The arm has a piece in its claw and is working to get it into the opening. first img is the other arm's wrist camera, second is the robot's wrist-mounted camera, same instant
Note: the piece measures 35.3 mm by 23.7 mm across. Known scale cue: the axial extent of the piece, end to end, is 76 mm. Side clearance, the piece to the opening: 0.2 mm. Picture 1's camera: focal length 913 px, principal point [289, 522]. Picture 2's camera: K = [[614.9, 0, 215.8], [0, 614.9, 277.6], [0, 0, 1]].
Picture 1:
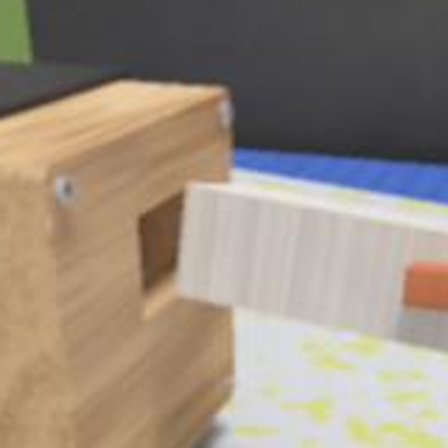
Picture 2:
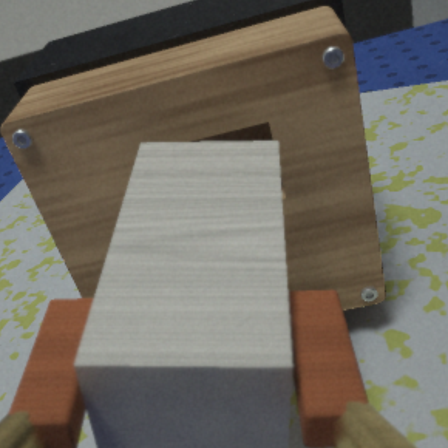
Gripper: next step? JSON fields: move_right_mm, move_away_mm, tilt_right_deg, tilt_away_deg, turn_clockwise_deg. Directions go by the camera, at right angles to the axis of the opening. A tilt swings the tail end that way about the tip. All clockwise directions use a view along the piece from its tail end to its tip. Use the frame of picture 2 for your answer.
{"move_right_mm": 1.4, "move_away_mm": 3.8, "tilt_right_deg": 2, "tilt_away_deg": -5, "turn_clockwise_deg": -13}
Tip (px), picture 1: [213, 236]
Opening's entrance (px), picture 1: [171, 248]
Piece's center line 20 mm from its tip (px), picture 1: [291, 252]
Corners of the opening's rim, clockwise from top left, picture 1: [136, 217], [197, 180], [201, 274], [144, 321]
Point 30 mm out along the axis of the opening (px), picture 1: [288, 261]
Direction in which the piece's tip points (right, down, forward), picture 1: [-0.93, -0.26, 0.25]
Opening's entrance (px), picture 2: [216, 176]
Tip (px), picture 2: [211, 181]
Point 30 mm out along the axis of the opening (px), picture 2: [215, 230]
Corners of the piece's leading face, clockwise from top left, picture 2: [140, 142], [278, 140], [276, 218], [150, 218]
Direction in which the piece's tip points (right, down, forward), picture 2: [0.05, -0.64, 0.77]
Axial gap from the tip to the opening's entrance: 11.1 mm
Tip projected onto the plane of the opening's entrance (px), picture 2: [211, 164]
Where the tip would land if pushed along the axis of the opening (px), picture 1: [170, 232]
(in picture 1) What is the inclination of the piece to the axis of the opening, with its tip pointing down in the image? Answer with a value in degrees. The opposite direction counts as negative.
-5
